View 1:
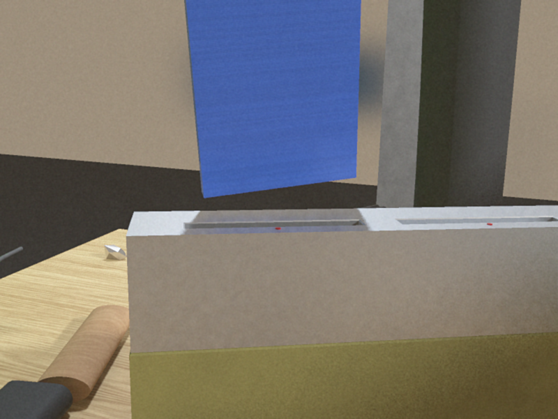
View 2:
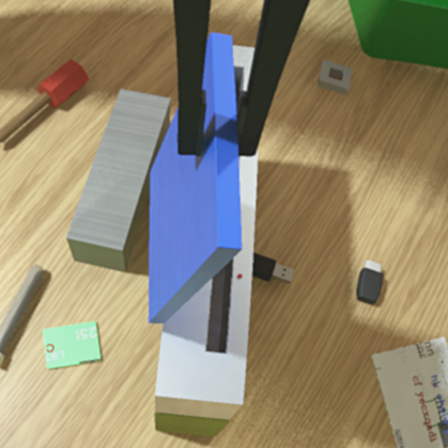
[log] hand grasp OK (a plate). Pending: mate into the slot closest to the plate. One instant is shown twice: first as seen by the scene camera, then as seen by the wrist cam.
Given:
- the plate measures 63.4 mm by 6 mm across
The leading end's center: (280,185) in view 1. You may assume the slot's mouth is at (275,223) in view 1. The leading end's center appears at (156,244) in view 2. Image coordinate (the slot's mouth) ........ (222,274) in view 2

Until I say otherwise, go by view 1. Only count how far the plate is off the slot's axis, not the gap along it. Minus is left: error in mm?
1.7 mm
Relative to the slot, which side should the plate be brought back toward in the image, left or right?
Left
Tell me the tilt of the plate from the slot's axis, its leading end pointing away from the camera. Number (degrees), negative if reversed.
12
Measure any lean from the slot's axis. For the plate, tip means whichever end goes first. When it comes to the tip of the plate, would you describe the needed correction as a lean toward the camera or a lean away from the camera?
Toward
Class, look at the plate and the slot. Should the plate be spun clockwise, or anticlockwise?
clockwise
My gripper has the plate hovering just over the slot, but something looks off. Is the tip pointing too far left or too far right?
Too far right.
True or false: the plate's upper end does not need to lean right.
false
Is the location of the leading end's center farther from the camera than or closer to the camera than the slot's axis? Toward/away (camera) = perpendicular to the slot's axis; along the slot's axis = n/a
Farther
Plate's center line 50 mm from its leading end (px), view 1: (276,60)
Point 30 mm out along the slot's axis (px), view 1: (276,141)
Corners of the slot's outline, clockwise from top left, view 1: (184,222), (358,219), (364,224), (184,228)
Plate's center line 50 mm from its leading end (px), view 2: (186,194)
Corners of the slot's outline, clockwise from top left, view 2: (218,202), (236,205), (226,353), (206,351)
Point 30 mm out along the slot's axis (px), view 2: (231,242)
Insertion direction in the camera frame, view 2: [0.00, 0.24, 0.97]
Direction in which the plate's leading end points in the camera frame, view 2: [-0.19, 0.14, 0.97]
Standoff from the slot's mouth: 9.0 mm
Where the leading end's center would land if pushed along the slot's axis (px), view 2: (156,253)
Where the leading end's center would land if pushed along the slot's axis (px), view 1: (279,206)
